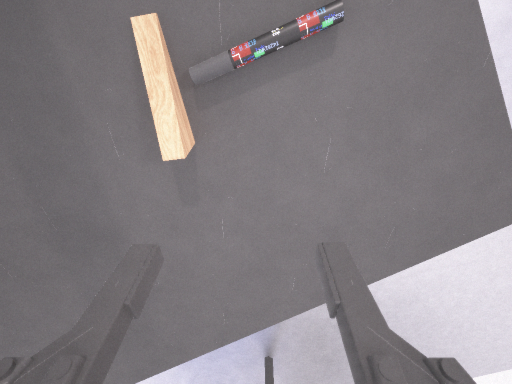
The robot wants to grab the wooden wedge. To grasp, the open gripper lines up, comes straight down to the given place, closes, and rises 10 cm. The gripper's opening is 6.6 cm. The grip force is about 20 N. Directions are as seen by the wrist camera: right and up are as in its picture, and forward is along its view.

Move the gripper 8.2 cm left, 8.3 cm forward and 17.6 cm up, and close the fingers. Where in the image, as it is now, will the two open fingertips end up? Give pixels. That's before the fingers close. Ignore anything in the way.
[102, 4] and [184, 1]

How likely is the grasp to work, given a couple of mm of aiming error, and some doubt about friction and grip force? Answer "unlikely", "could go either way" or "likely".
unlikely
